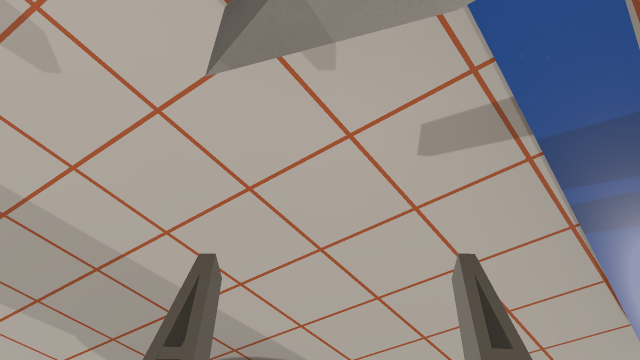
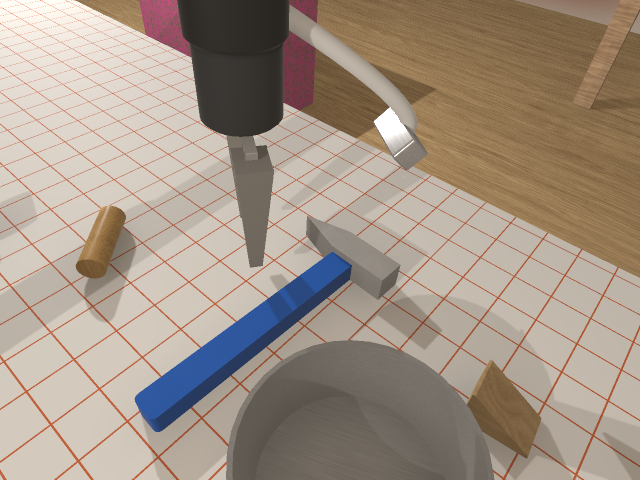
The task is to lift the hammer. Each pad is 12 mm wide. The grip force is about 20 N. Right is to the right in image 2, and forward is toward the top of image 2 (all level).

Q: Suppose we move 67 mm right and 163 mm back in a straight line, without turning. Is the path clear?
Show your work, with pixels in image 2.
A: Path of the gripper's tip: [250, 239] to [321, 404]
Height above the table: 29 mm to 29 mm
After 106 mm, a finger hits the pan at [311, 348].
Answer: No
